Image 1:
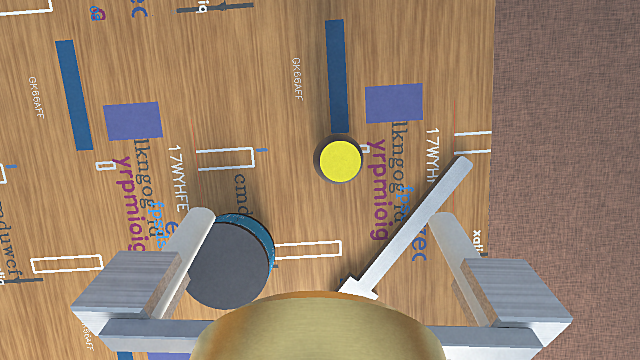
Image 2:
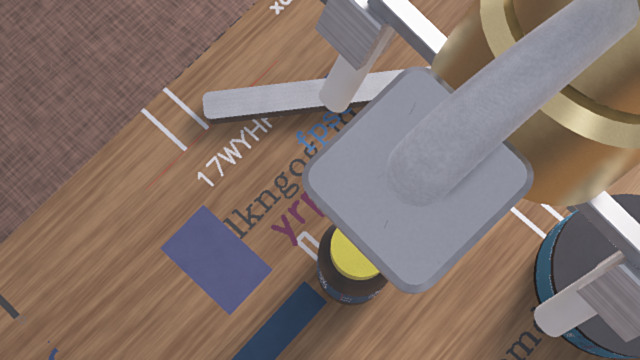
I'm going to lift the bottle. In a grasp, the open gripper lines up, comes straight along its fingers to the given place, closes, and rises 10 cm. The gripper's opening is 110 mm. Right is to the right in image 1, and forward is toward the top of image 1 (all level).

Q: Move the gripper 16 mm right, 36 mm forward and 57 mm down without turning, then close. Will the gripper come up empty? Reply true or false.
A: false
